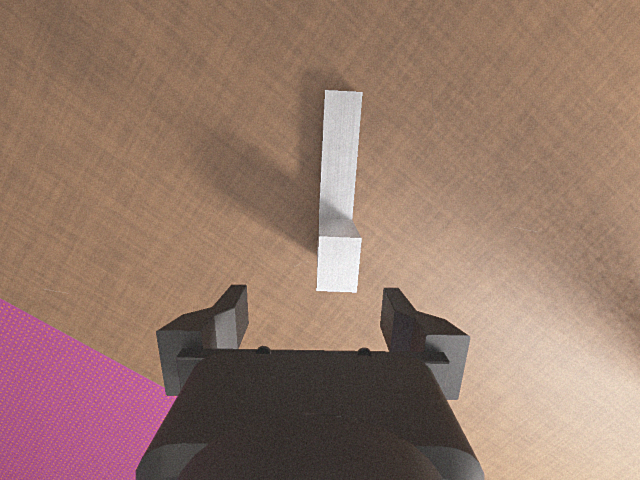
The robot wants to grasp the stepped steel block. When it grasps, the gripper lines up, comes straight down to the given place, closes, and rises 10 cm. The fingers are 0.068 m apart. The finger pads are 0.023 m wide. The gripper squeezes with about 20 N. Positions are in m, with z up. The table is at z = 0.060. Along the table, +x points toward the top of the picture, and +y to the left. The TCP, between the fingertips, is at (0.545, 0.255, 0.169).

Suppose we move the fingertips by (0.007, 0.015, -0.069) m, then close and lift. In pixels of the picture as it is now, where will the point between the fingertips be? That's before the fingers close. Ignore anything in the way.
(295, 250)

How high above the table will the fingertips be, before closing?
0.040 m

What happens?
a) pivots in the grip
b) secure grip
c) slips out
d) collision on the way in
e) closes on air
d

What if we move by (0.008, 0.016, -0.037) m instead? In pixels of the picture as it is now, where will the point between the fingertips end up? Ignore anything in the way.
(289, 264)

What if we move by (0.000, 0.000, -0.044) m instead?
(315, 272)
